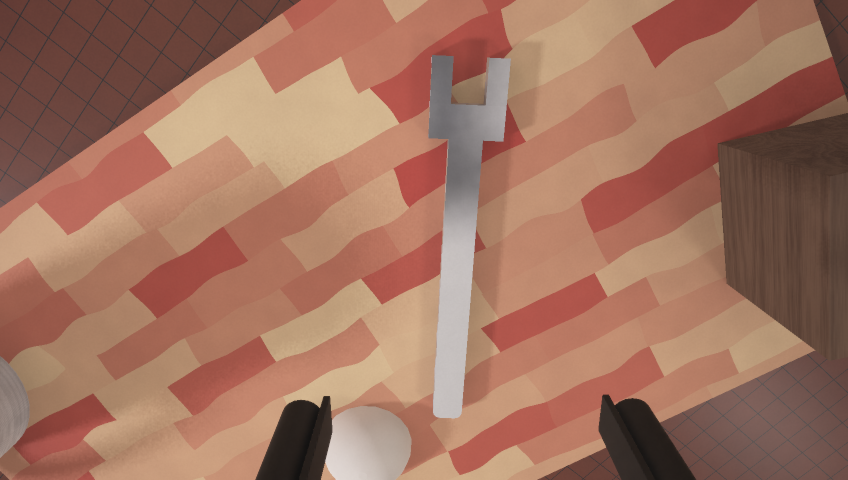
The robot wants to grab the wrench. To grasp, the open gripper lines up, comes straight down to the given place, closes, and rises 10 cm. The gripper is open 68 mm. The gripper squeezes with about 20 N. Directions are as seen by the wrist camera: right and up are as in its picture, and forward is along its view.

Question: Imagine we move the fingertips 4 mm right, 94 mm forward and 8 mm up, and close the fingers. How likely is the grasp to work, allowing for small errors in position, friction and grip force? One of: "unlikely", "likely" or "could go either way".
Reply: could go either way

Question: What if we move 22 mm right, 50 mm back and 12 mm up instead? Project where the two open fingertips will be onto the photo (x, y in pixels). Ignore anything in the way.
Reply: (417, 442) and (843, 440)

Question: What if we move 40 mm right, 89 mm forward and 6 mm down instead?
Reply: (463, 360) and (625, 359)

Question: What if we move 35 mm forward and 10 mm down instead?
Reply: (350, 410) and (563, 409)

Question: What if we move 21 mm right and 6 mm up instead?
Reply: (415, 387) and (683, 386)

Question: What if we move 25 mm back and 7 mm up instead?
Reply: (310, 419) and (639, 417)
